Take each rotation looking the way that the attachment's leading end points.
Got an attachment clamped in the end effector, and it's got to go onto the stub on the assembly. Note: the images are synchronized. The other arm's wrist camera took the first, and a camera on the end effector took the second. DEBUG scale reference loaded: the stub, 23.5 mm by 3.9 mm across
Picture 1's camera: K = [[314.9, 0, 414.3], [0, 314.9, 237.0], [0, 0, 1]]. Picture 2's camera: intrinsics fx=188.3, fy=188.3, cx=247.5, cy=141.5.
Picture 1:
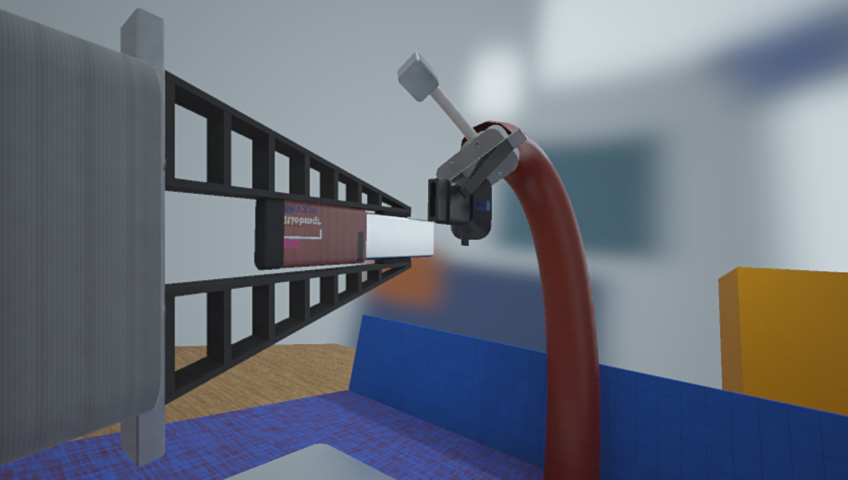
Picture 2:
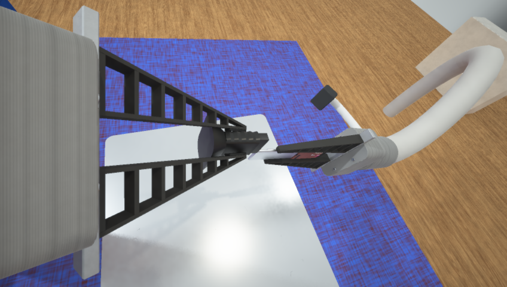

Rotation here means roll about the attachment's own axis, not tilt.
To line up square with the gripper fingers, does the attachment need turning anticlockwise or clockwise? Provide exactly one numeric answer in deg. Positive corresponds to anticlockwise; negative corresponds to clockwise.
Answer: -30

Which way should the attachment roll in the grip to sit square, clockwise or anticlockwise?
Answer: Clockwise
